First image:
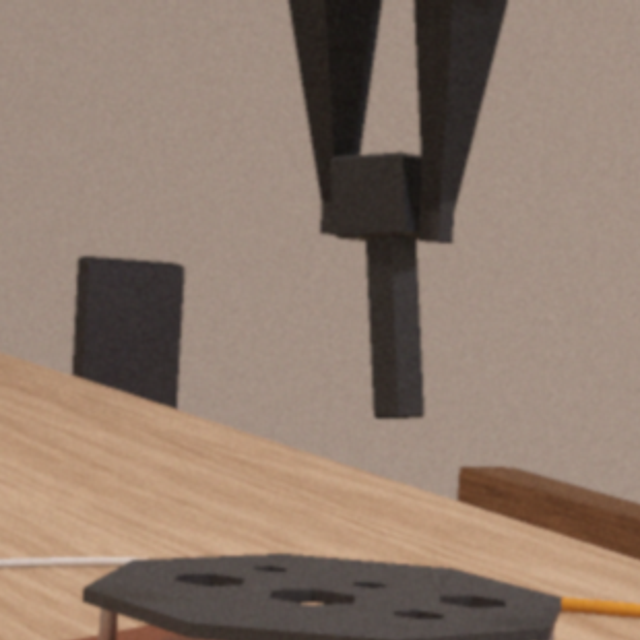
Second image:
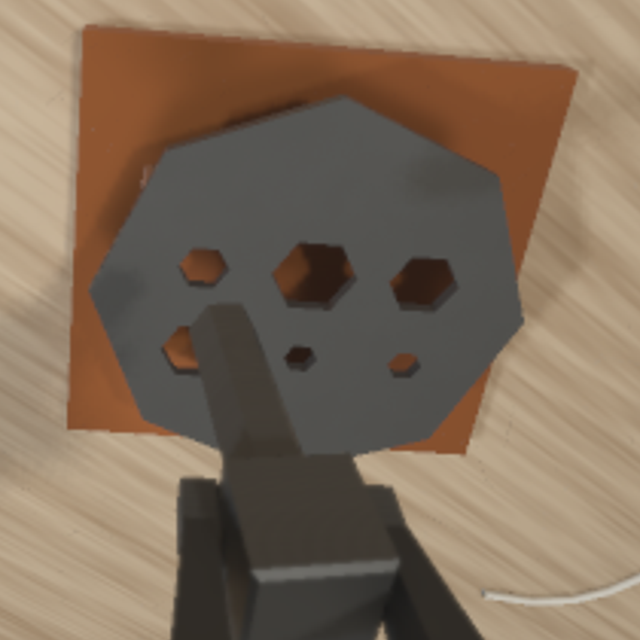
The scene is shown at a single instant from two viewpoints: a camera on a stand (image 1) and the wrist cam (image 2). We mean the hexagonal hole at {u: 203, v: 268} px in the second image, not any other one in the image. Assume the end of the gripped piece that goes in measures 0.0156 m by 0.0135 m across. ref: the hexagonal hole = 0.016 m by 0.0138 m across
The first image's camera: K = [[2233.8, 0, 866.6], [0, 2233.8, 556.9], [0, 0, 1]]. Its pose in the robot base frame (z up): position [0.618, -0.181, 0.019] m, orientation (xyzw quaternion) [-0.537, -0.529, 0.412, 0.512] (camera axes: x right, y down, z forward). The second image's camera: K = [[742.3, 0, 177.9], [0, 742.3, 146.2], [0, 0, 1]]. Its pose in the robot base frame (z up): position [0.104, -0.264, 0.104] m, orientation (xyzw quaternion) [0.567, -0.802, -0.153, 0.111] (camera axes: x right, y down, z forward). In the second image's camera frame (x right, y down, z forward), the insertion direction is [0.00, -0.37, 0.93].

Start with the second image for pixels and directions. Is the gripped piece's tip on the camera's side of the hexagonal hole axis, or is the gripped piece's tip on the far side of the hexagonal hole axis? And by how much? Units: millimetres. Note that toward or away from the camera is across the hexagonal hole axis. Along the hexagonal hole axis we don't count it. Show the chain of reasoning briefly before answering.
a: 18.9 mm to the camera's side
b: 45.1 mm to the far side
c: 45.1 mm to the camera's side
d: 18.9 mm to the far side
The second image: leading end at [221, 326], hexagonal hole at [203, 268]
The first image: leading end at [399, 418], hexagonal hole at [419, 614]
Let g be the gap along the axis, d the offset away from the second image's camera, and s the offset to the right in the second image
s ≈ 3.3 mm
In the second image it looks 13.2 mm out along the axis: 0.52 g + 0.86 d - 0.01 s = 13.2
In the first image it looks 52.5 mm out along the axis: 0.98 g + 0.17 d + 0.06 s = 52.5
Solving: g = 56.6 mm, d = -18.9 mm
=> a

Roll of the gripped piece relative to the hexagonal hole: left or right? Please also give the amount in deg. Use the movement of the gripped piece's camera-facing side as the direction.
0°
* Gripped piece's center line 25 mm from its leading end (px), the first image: [395, 326]
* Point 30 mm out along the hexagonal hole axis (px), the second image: [207, 326]
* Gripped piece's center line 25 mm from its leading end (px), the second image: [245, 403]
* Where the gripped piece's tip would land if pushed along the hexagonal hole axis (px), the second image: [210, 214]
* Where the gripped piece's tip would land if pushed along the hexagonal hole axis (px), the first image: [384, 622]

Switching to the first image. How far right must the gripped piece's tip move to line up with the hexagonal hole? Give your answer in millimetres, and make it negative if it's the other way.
9.3

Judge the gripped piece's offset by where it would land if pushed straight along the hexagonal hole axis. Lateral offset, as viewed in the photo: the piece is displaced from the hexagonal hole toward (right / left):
Left
